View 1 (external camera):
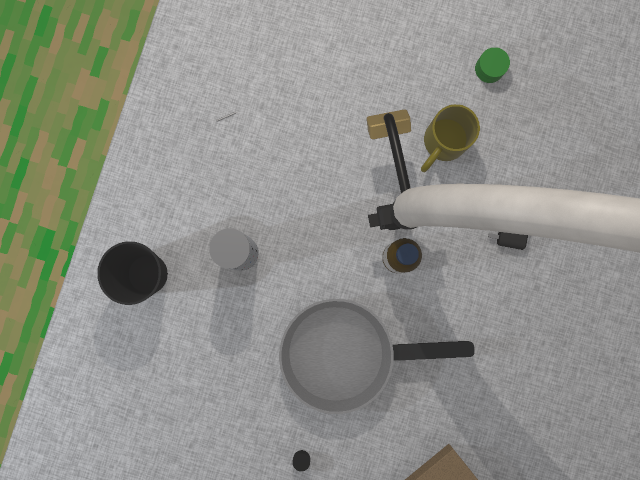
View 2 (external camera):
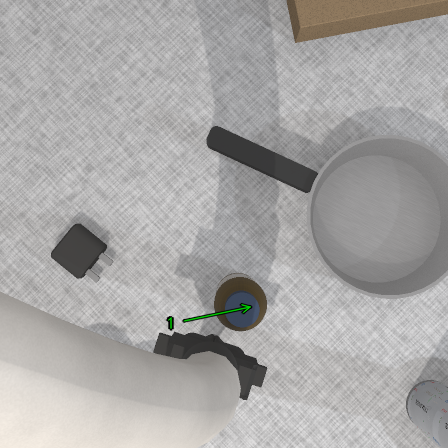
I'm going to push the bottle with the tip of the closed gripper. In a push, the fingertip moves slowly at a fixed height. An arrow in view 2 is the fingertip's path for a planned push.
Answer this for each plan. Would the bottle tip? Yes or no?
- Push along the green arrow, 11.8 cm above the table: Yes
